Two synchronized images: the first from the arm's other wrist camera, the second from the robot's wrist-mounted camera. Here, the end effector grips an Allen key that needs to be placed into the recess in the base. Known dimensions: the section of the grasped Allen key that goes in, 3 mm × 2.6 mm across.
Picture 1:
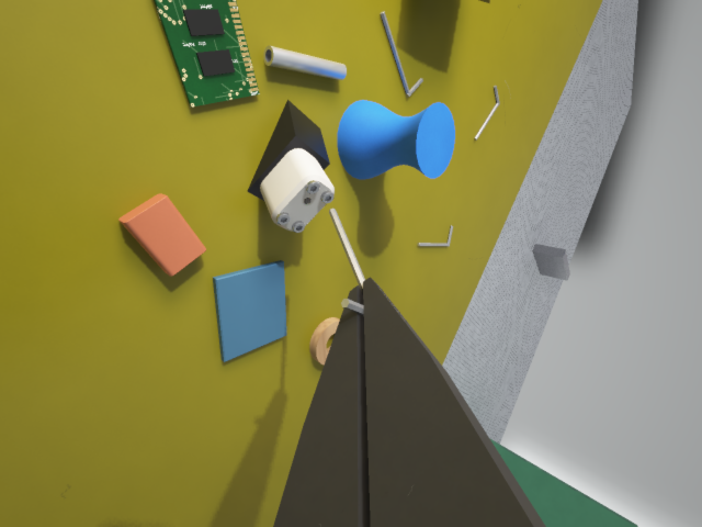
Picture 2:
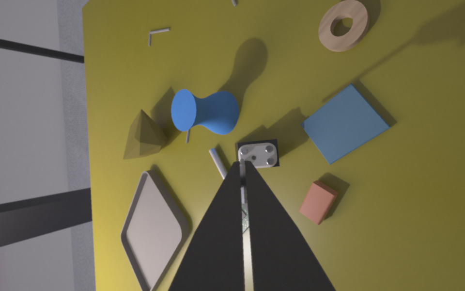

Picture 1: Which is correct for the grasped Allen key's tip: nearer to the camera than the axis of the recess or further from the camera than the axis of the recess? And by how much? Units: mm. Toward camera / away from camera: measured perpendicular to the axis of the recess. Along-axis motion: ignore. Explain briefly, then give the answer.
Tip at (331, 210), recess at (307, 201)
Gap along the axis ≈ 15.8 mm
Pushed straight in, it lands at (319, 188)
Its miss has a component of 4.9 px nearer to the camera
Scale that way ≈ 1.72 px/mm
Offset = 4.9 / 1.72 = 2.8 mm
=> 2.8 mm nearer
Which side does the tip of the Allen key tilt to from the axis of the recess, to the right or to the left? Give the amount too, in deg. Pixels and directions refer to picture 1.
6° right
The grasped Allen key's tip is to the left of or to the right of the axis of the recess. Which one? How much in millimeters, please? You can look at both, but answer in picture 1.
7.2 mm right
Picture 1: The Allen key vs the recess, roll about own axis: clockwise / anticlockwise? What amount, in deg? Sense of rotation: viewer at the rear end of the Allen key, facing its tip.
Unclear from this view: somewhere between 41° clockwise and 9° anticlockwise. A closer look or another angle would help.
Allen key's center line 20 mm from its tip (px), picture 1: (346, 246)
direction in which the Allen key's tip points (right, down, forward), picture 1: [-0.31, -0.76, 0.57]
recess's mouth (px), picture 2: (253, 157)
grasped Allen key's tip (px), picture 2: (242, 160)
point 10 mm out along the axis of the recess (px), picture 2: (252, 158)
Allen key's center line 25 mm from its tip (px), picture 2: (242, 163)
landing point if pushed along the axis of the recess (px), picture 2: (244, 158)
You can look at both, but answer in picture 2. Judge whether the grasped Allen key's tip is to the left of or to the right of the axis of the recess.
left
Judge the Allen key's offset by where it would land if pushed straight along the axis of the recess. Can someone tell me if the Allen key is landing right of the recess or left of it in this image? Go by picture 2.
It's landing left of it.
